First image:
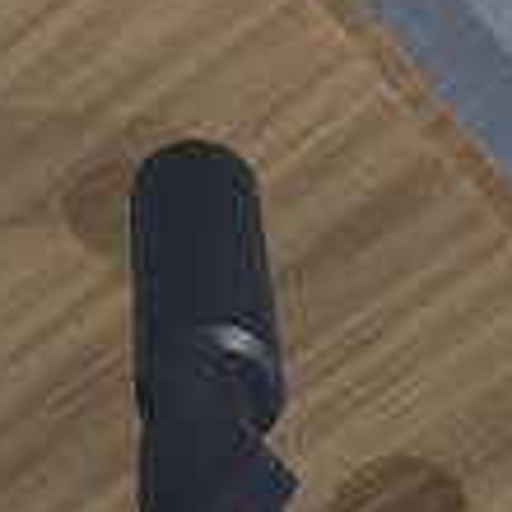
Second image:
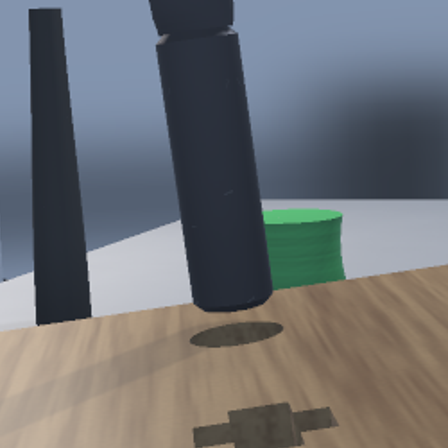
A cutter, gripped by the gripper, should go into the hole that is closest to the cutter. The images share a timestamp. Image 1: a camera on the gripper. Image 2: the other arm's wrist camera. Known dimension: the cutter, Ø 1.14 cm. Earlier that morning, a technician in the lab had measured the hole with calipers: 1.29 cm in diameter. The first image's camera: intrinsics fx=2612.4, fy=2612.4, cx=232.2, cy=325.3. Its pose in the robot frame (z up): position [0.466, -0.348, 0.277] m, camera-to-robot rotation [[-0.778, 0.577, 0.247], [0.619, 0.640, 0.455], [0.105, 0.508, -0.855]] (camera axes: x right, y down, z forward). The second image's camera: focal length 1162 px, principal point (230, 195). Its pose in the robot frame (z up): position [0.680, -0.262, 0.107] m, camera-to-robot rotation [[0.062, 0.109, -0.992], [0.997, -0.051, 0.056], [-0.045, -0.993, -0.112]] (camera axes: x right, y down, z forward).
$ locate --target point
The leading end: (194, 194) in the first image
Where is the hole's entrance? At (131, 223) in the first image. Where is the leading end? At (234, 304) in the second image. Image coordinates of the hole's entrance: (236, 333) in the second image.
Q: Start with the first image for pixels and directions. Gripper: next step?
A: Move the cutter 5.7 mm to the left and 3.6 mm away from the viewer. Then guide it straight in.
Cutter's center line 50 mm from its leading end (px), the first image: (217, 476)
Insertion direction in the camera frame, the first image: [-0.05, -0.45, 0.89]
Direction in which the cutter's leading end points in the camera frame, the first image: [-0.05, -0.45, 0.89]
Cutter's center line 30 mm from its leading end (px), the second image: (204, 92)
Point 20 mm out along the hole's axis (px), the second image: (215, 188)
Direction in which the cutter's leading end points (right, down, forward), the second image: [0.14, 0.98, 0.12]
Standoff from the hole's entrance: 2.6 mm
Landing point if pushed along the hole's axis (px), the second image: (236, 322)
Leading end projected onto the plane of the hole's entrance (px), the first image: (193, 183)
